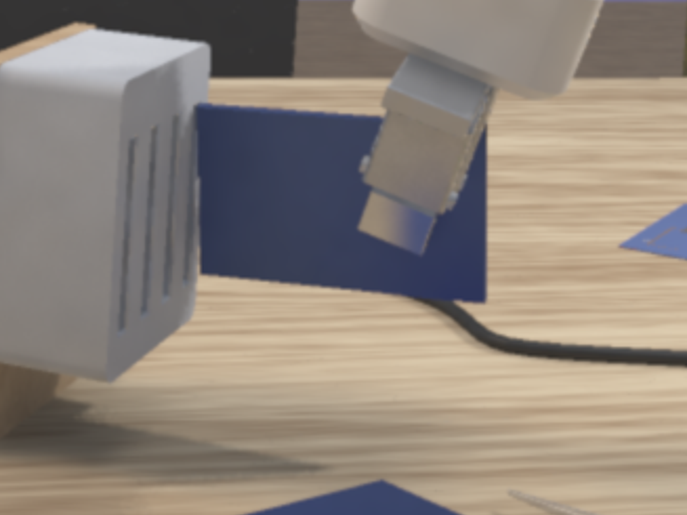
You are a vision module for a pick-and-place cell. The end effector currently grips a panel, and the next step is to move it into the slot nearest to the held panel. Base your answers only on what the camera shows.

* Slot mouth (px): (192, 194)
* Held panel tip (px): (200, 189)
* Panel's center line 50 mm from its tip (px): (380, 205)
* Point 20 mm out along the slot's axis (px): (261, 205)
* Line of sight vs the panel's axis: 75.4°
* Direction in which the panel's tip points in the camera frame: [-0.93, -0.03, 0.38]
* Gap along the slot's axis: 2.4 mm
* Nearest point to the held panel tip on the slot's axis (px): (200, 195)
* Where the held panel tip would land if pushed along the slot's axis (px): (191, 187)
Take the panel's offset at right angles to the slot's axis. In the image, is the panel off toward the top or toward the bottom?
Top
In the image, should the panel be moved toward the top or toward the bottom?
Bottom
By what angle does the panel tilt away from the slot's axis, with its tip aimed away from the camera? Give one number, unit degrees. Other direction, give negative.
-2.0
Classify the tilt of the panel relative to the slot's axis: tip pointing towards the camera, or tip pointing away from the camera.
Towards
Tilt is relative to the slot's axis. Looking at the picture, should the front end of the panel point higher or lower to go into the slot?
higher
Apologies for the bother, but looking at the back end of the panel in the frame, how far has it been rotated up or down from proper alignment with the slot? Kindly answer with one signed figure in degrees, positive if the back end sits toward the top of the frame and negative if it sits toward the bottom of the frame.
+3.5°
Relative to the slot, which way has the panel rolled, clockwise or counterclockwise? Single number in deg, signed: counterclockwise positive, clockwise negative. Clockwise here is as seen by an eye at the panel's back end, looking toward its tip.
6.7
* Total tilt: 4.0°
